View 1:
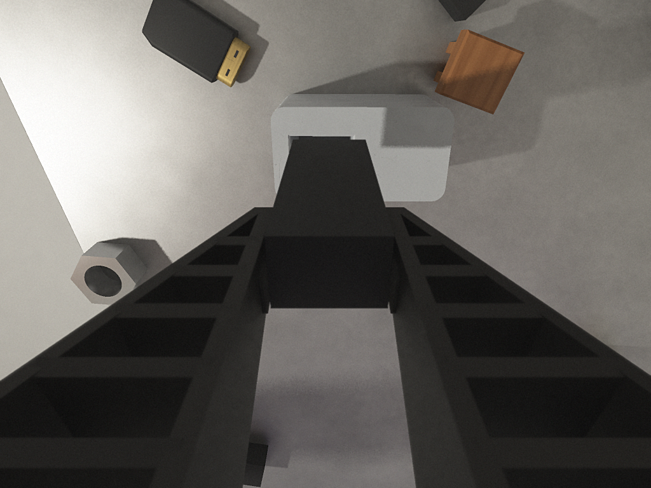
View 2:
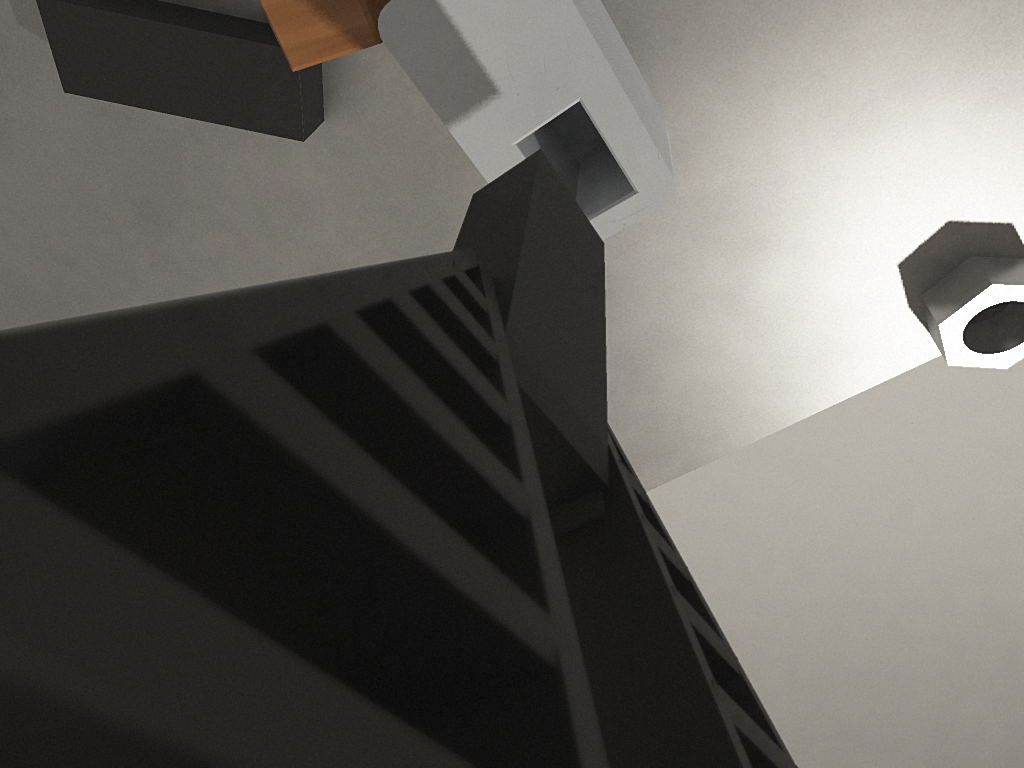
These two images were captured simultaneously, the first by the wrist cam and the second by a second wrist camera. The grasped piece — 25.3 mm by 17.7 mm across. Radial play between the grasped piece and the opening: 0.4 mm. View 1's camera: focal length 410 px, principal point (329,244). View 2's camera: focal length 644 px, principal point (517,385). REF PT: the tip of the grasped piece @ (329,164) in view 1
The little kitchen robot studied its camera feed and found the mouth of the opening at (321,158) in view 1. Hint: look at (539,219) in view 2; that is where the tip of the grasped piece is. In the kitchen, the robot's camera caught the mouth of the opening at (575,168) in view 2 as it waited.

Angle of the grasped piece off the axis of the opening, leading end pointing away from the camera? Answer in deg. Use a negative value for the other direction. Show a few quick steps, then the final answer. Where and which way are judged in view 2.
If it were straight, the grasped piece would be seen about 27° from end-on
It's seen about 25° from end-on
Its back end leans 27 - 25 = 2° closer to the camera, so its leading end points farther from the camera
=> +2

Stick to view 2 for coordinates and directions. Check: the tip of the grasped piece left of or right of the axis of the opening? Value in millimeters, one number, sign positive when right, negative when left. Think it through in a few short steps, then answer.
Leading end at (539,219), opening at (575,168)
Gap along the axis ≈ 27.2 mm
Pushed straight in, it lands at (550,168)
Its miss has a component of 25.4 px left
Scale that way ≈ 4.0 px/mm
Offset = 25.4 / 4.0 = 6.4 mm
=> -6.4

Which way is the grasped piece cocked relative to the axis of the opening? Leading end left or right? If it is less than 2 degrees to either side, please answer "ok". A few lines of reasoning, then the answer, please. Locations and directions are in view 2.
Leading end at (539,219)
50 mm back along its center line: (518,355)
If it were straight, that would be at (510,363)
The difference has a component of 6.5 px right
At about 6.22 px/mm, that's 6.5 / 6.22 = 1.0 mm
Its back end leans asin(1.0 / 50) = 1° that way, so its leading end points left
=> ok

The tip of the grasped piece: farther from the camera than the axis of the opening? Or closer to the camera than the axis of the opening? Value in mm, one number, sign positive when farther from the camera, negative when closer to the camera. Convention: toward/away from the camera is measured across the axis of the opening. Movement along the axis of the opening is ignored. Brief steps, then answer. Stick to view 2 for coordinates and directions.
View 2: leading end at (539,219), opening at (575,168)
View 1: leading end at (329,164), opening at (321,158)
Let g be the gap along the axis, d the offset away from view 2's camera, and s the offset to the right in view 2
s ≈ -6.4 mm
In view 2 it looks 11.2 mm out along the axis: 0.39 g + 0.92 d + 0.04 s = 11.2
In view 1 it looks 1.5 mm out along the axis: 0.26 g - 0.56 d + 0.79 s = 1.5
Solving: g = 27.2 mm, d = 0.9 mm
=> +0.9

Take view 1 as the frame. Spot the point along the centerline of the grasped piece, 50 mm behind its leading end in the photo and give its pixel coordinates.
(329,226)

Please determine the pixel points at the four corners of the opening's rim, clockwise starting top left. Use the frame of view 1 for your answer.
(289,136), (353,136), (352,179), (291,179)

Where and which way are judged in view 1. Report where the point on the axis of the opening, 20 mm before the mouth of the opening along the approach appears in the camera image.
(320,172)

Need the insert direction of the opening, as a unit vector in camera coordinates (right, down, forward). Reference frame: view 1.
[0.01, -0.45, 0.89]

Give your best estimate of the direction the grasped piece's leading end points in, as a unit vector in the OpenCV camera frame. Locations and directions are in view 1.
[0.00, -0.49, 0.87]

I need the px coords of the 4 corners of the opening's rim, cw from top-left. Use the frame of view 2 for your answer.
(515,145), (579,102), (634,191), (572,227)

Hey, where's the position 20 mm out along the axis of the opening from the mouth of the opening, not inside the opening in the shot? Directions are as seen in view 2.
(571,204)

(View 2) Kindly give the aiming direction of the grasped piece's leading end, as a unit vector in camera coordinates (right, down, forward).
[0.09, -0.63, 0.77]

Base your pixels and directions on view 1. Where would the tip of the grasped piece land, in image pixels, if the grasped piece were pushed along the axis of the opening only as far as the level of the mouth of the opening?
(330,146)

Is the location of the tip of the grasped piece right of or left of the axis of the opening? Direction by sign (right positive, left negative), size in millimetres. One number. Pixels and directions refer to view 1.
+3.6
